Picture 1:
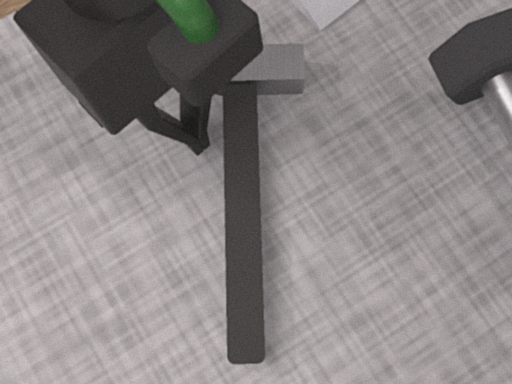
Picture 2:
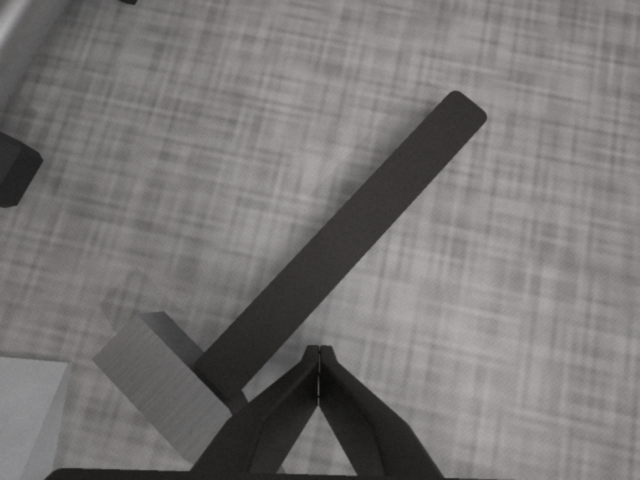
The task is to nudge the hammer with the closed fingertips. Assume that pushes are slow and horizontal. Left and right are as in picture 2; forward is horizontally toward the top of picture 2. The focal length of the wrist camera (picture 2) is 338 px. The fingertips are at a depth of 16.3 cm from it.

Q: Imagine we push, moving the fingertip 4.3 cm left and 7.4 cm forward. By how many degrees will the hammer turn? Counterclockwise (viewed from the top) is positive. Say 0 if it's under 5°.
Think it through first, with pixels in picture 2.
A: The push goes from (319, 366) to (236, 215).
In picture 2, it goes mostly up.
The center of mass is at (209, 377). Projected to the push's height, it's at (213, 374).
The push's line passes right of the center of mass.
Pushing up, right of the center of mass, turns it counterclockwise.
Answer: 46

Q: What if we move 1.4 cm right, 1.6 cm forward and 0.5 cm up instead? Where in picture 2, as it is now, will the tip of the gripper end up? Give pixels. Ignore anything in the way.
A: (348, 333)

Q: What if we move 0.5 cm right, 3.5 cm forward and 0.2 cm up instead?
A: (329, 292)
